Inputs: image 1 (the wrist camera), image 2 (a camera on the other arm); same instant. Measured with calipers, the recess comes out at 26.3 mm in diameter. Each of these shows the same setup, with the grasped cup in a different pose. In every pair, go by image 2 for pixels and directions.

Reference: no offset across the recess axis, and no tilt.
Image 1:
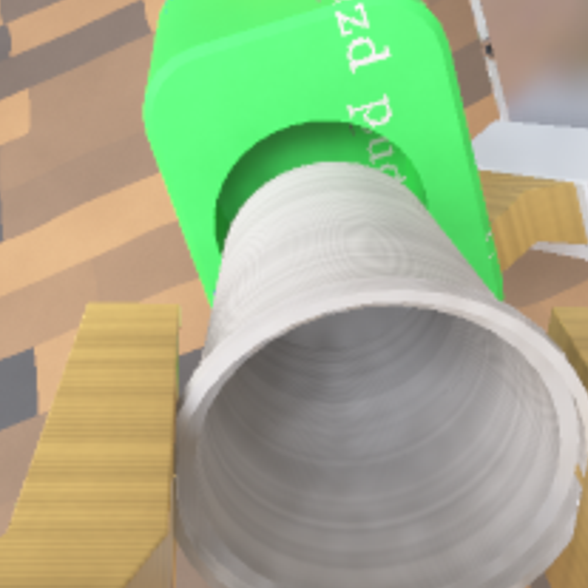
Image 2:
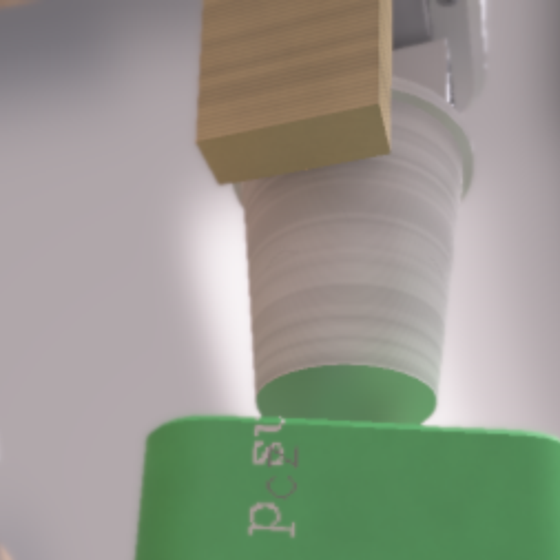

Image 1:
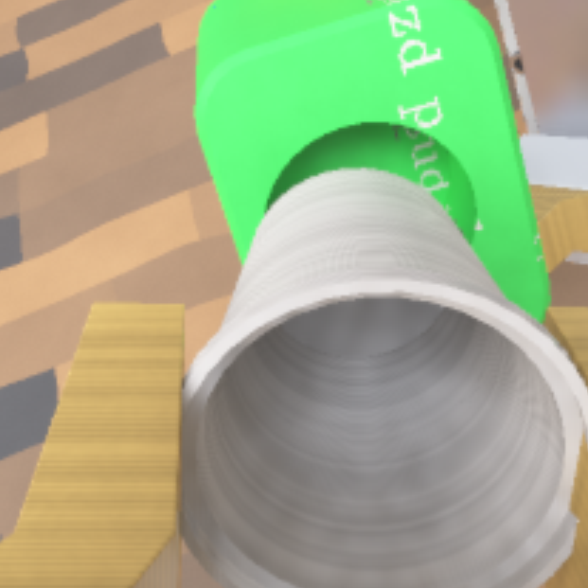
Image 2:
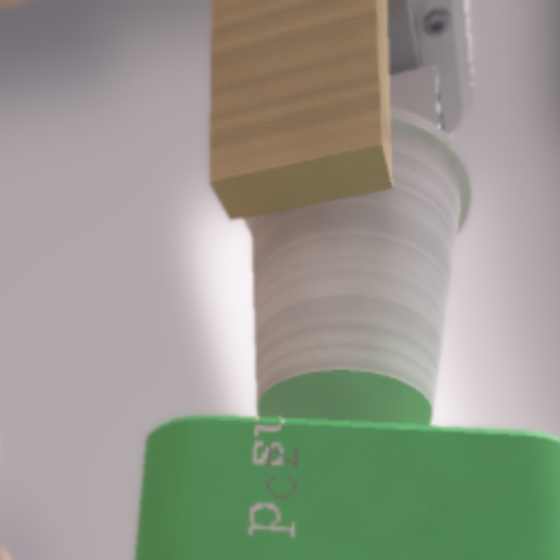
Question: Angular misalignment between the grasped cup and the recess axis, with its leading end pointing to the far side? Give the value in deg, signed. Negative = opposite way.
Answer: -4
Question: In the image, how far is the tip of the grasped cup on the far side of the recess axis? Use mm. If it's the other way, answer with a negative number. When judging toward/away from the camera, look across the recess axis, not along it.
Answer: 3.3

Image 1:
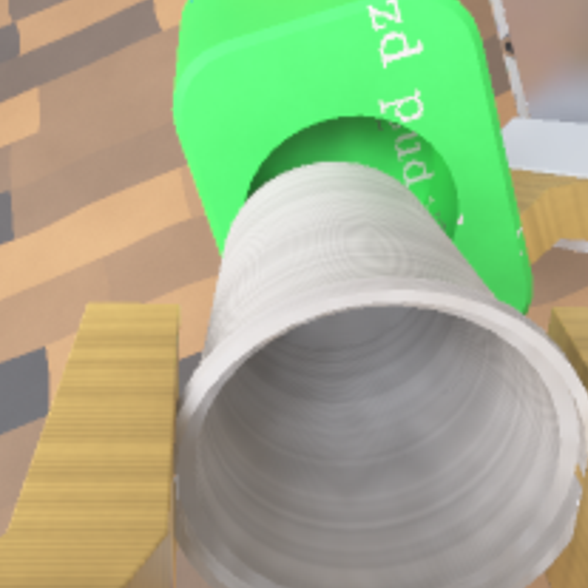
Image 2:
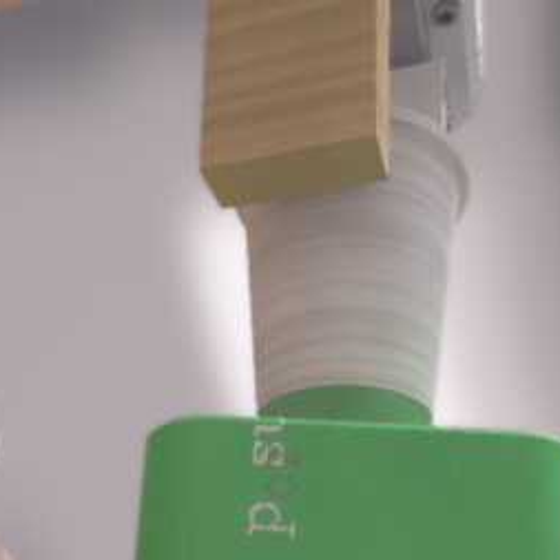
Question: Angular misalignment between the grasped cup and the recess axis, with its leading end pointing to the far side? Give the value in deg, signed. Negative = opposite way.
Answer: 0
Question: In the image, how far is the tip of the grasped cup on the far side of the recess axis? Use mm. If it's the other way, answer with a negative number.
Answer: 3.6
